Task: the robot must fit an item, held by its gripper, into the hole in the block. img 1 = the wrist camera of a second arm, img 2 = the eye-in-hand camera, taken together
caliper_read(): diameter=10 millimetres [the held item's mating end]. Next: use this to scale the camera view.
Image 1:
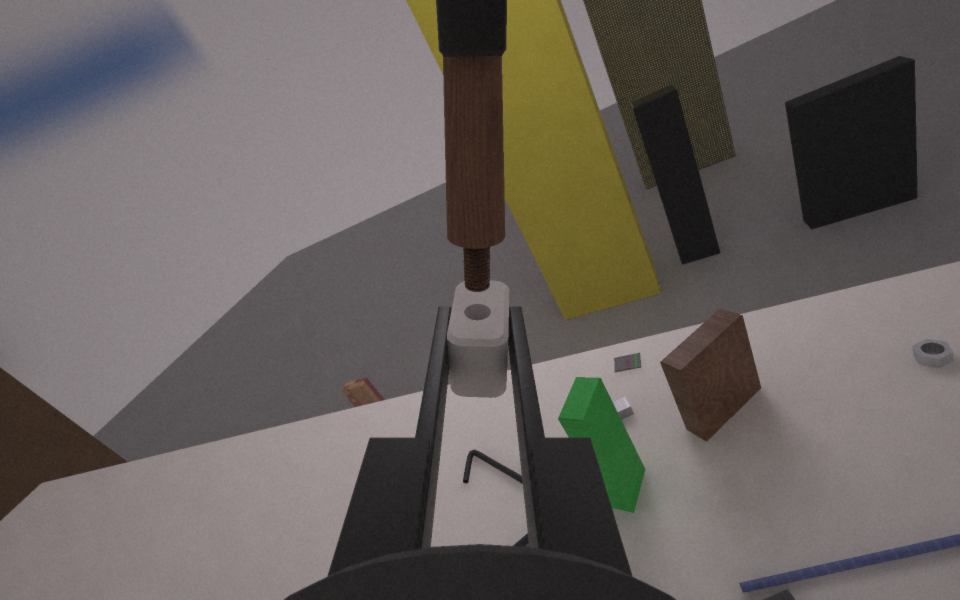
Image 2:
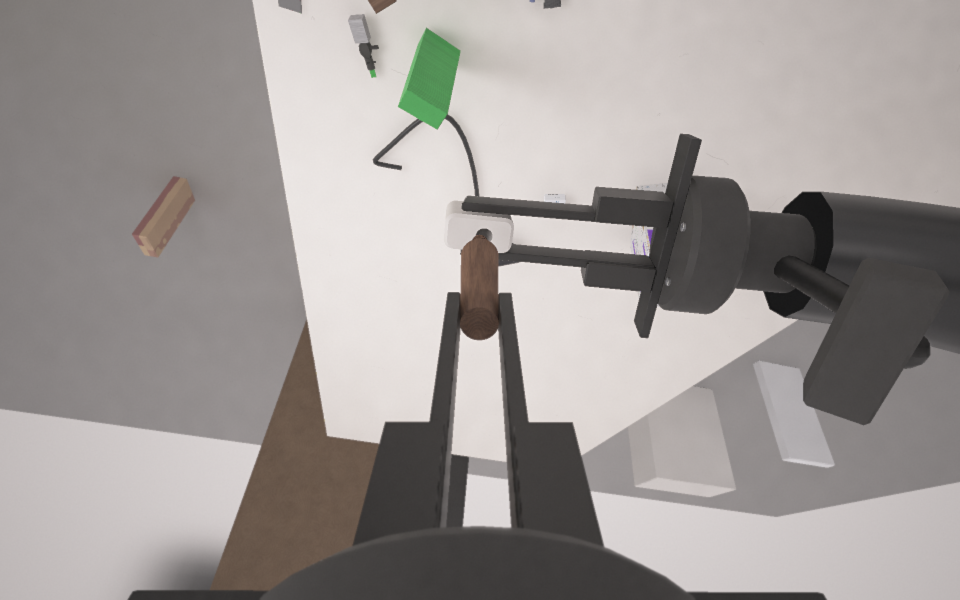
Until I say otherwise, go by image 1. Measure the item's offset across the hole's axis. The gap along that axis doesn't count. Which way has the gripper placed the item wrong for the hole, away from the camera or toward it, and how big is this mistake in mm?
Away from the camera, 3.1 mm.
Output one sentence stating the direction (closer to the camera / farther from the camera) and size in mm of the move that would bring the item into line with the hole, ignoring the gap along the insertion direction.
Move it 3.1 mm closer to the camera.
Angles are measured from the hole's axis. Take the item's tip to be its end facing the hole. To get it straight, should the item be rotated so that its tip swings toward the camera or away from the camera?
Away from the camera
